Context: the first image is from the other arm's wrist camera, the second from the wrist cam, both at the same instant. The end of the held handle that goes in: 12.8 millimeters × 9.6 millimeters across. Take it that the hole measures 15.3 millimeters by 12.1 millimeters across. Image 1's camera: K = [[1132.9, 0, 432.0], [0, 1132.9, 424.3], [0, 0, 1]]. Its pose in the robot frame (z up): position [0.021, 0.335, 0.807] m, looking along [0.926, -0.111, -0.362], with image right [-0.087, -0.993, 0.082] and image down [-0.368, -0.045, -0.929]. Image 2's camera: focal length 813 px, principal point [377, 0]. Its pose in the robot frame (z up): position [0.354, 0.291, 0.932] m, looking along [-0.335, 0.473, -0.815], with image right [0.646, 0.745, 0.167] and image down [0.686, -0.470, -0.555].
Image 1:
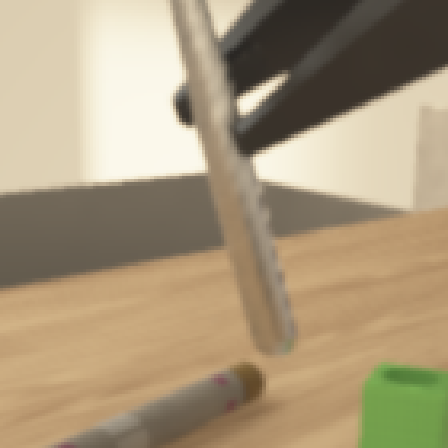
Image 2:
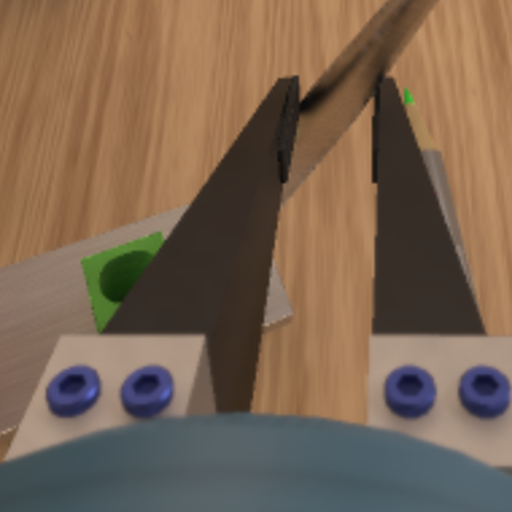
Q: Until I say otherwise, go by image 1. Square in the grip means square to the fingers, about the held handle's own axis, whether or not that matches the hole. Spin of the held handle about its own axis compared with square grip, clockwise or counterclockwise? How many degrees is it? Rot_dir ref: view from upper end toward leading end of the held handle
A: Counterclockwise, 3 degrees
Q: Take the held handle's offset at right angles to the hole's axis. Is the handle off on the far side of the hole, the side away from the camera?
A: Yes
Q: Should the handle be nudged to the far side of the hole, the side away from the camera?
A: No
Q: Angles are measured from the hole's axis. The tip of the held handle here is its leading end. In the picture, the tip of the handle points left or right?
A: right
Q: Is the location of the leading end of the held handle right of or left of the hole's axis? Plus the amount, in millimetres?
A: Left, 33.7 mm
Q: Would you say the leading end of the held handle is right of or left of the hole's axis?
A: Left
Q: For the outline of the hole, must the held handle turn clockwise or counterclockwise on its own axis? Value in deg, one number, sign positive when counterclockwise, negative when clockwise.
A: 24
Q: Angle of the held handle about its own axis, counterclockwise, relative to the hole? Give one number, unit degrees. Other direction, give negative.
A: -24
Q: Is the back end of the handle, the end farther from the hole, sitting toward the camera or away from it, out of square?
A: Away from it
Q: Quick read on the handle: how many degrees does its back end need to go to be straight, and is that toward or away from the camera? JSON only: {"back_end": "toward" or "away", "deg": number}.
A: {"back_end": "toward", "deg": 5}
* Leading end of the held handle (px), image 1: [279, 353]
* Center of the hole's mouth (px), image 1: [411, 376]
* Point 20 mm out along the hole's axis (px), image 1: [417, 300]
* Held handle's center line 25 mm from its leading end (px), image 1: [254, 257]
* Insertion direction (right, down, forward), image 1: [-0.08, 0.93, 0.36]
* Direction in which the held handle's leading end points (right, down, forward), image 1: [0.21, 0.94, 0.29]
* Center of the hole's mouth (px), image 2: [130, 276]
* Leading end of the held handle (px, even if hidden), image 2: [250, 210]
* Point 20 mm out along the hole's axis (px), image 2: [123, 252]
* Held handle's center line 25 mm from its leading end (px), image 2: [283, 168]
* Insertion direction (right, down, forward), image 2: [-0.17, 0.56, 0.81]
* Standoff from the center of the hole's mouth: 2.6 mm
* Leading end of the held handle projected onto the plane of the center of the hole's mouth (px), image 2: [250, 213]
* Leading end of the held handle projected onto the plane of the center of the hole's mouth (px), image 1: [279, 363]
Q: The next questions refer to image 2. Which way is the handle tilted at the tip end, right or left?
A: Left
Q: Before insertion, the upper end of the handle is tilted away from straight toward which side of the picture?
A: Right
